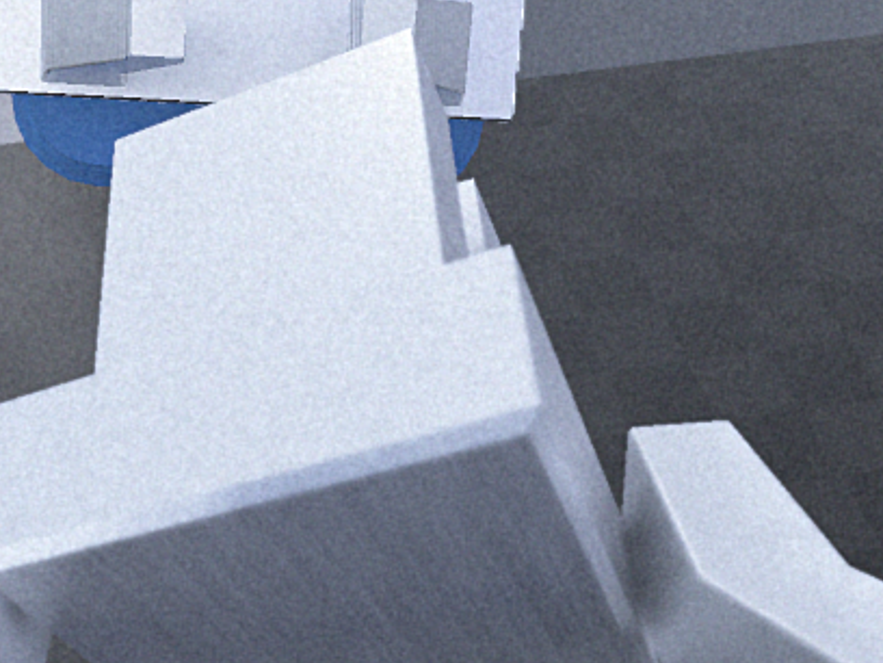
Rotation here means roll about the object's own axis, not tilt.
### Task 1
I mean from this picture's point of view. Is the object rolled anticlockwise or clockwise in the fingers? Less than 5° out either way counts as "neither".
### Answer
anticlockwise
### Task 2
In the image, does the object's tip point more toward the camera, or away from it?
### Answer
away
